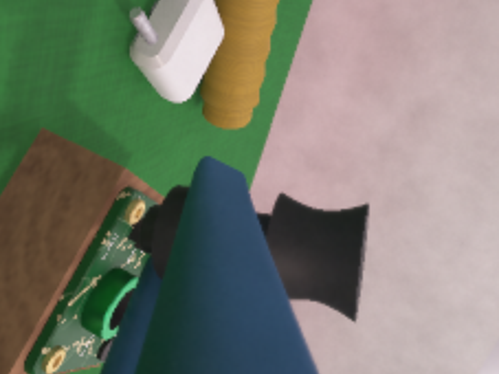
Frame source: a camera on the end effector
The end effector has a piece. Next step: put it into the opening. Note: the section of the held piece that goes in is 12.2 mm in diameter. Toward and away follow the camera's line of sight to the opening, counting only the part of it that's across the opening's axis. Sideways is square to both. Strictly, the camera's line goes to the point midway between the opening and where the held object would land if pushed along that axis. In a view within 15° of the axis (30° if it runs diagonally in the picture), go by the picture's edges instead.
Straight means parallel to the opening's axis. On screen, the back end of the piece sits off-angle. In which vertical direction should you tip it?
Down

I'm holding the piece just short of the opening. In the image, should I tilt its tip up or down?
Up

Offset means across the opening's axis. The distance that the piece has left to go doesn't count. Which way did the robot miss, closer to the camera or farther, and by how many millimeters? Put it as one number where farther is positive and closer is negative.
-25.1 mm

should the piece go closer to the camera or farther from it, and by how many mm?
farther from the camera, 25.1 mm

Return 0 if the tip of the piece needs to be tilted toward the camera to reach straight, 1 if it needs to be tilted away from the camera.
0

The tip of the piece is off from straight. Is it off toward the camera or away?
away

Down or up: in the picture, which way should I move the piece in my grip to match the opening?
down

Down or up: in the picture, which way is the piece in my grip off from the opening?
up

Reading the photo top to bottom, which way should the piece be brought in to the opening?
Toward the bottom
